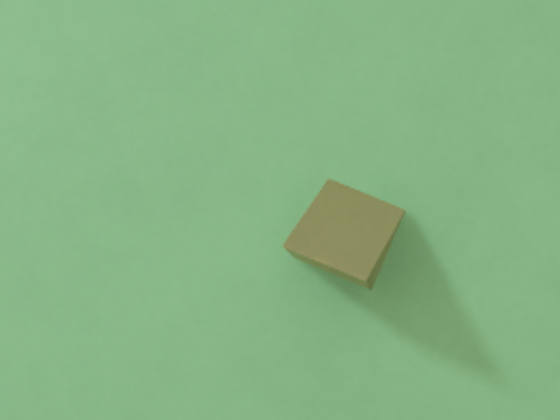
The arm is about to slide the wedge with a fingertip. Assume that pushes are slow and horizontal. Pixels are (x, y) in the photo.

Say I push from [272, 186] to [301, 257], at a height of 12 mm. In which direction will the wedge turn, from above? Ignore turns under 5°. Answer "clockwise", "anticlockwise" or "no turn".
anticlockwise
